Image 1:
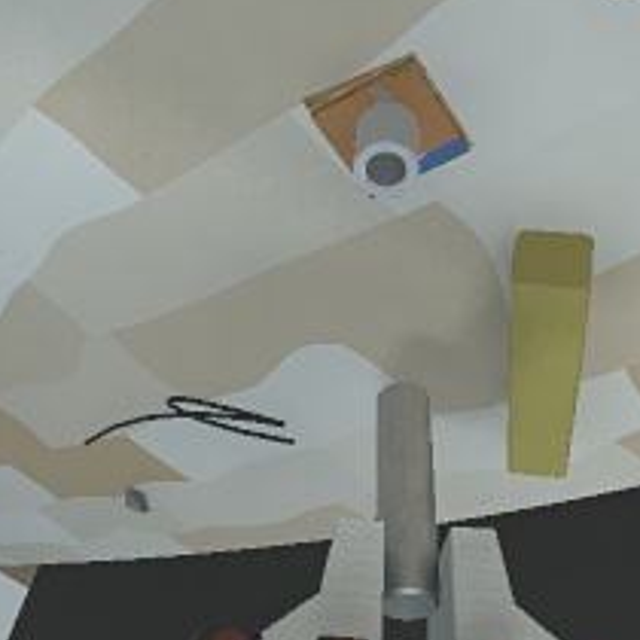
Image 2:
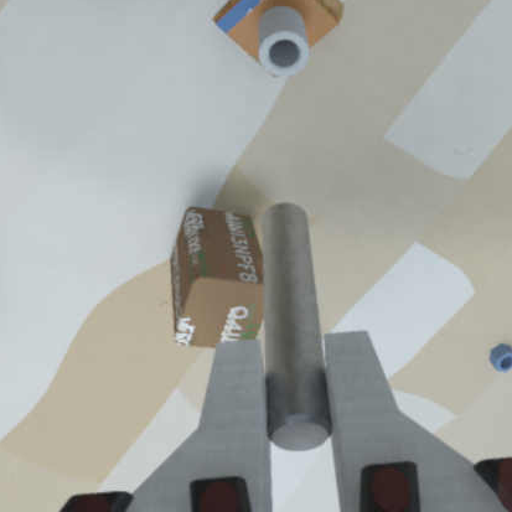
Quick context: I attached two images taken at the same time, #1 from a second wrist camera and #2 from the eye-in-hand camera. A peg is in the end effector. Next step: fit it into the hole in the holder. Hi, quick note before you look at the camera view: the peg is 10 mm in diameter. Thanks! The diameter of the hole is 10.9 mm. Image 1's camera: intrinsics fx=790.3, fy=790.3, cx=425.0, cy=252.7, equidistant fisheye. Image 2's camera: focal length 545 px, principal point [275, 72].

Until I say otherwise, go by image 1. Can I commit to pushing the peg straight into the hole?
No. Tilt the peg's back end 2° further from the camera, pivoting on its tip. Shift the peg 4.3 mm to the left. Then slide it straight in.
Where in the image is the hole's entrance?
[386, 171]
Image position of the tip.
[403, 397]
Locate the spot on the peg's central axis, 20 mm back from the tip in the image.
[405, 480]
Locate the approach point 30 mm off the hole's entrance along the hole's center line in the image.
[384, 239]
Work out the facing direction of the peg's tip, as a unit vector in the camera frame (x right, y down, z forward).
[-0.04, -0.59, 0.81]
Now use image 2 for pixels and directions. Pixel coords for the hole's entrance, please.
[284, 54]
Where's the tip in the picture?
[284, 216]
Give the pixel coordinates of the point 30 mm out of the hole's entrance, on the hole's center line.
[289, 99]
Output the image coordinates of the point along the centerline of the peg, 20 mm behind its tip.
[290, 294]
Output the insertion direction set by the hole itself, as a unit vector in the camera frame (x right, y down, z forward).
[-0.04, -0.48, 0.88]
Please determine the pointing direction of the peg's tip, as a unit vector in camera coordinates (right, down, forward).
[-0.04, -0.51, 0.86]
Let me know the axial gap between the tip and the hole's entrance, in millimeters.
78.7
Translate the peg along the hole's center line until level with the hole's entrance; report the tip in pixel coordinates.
[271, 55]
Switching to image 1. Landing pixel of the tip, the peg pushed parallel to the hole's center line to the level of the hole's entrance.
[402, 173]
